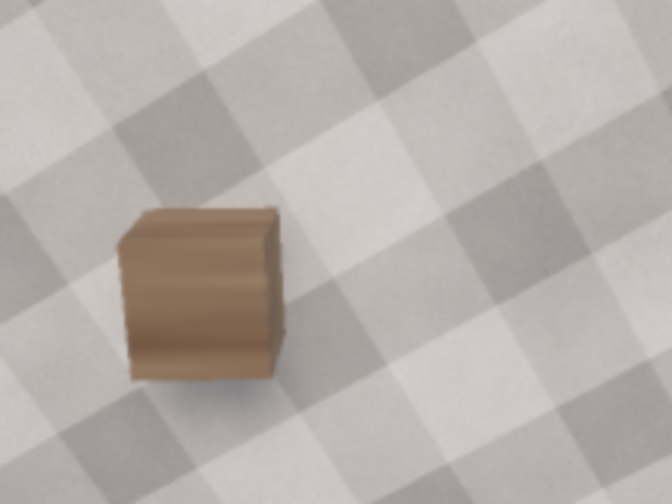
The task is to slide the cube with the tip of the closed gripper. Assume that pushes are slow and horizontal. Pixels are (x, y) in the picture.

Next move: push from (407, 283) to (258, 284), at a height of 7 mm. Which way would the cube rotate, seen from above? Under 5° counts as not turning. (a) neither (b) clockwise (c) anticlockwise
a
